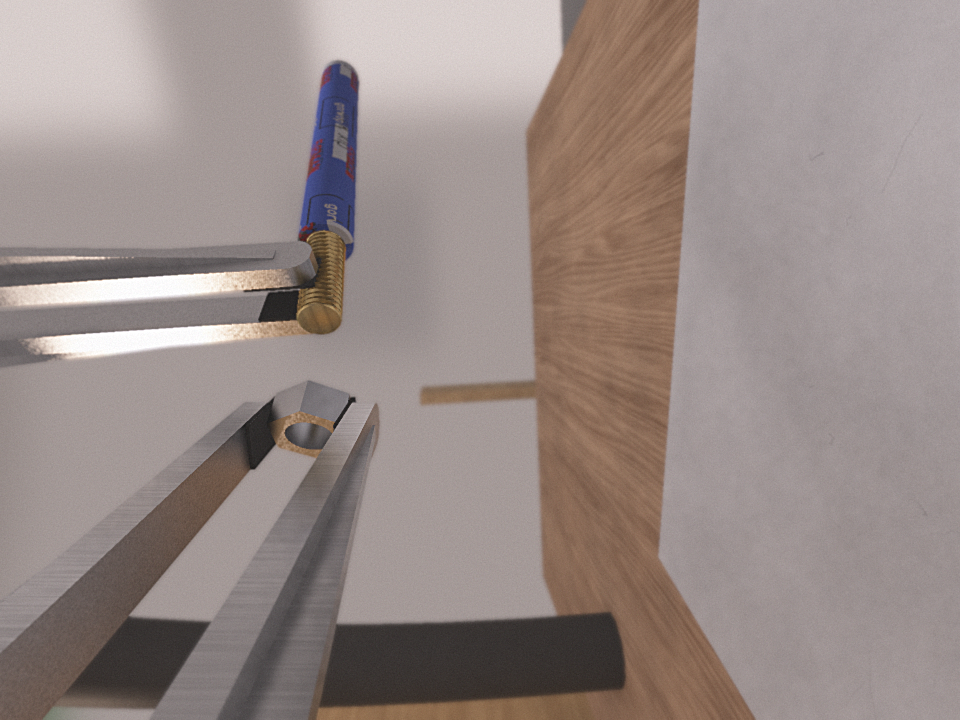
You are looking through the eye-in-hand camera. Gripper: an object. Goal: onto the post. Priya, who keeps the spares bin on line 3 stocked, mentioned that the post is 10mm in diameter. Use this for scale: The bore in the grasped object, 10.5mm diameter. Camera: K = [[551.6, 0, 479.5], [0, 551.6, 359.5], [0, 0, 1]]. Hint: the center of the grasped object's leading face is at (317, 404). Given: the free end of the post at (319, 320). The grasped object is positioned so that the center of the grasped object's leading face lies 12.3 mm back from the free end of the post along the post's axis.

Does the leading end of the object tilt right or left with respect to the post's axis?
right

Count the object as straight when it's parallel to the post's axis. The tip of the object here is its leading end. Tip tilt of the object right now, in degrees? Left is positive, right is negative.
-8°
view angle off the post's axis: 44°

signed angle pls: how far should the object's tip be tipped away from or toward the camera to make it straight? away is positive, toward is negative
+3°

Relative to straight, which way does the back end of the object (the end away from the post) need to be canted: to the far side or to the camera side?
Camera side

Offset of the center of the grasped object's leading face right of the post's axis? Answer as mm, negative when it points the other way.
1.1

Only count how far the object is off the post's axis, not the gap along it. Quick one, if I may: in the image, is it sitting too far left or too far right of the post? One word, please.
right
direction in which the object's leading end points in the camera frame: [0.01, -0.75, 0.66]

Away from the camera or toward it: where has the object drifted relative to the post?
Away from it

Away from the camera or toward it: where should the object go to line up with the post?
Toward it
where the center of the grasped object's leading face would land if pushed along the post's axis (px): (320, 364)
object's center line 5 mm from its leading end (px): (313, 423)
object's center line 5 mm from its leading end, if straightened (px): (316, 422)
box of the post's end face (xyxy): [296, 304, 341, 335]
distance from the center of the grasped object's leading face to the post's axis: 14.3 mm
